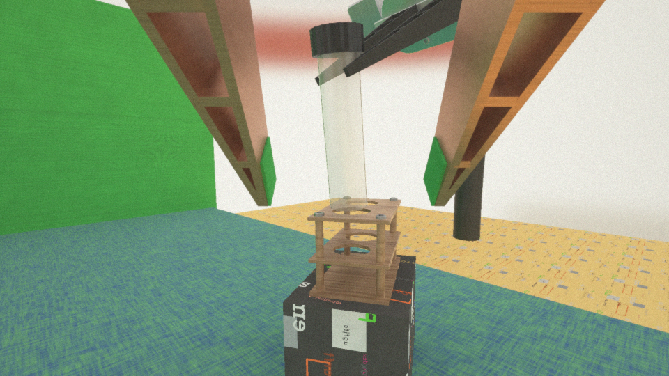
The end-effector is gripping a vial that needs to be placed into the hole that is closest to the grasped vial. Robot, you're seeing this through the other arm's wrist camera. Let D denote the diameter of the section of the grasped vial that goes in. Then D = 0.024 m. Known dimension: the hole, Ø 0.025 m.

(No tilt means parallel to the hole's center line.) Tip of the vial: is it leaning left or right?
Right.

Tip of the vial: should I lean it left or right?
Left.

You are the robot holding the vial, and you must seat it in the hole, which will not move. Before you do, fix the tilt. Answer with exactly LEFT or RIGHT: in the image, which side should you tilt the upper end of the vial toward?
RIGHT

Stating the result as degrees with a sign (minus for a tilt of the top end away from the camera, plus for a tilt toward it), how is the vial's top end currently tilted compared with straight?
+9.6°

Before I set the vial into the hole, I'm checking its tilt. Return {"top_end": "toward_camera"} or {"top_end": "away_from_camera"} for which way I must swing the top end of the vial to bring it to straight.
{"top_end": "away_from_camera"}

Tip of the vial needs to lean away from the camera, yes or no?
No

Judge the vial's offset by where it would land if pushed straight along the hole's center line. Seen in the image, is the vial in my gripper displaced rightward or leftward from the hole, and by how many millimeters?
Leftward, 1.7 mm

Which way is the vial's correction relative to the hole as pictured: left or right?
Right
